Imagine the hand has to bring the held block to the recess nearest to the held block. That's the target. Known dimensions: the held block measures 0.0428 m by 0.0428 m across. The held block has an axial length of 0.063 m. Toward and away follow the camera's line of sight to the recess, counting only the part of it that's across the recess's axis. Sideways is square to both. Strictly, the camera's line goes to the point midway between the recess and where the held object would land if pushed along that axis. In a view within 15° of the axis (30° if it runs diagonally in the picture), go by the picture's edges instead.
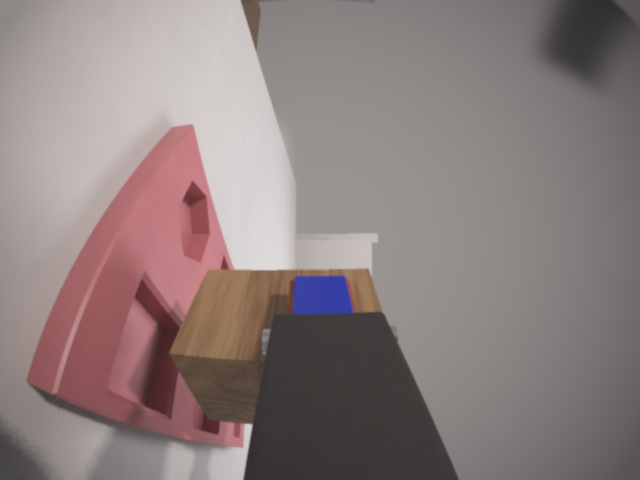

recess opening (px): [155, 354]
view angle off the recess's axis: 59.0 degrees
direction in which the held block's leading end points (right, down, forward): [-1.00, 0.01, -0.04]
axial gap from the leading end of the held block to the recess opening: 21.7 mm
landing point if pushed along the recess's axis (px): [157, 341]
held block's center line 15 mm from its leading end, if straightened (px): [242, 348]

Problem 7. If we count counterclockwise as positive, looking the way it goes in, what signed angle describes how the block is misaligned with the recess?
-18.3°

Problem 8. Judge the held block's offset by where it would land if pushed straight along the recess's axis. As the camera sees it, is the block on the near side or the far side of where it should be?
the far side

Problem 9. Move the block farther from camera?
No
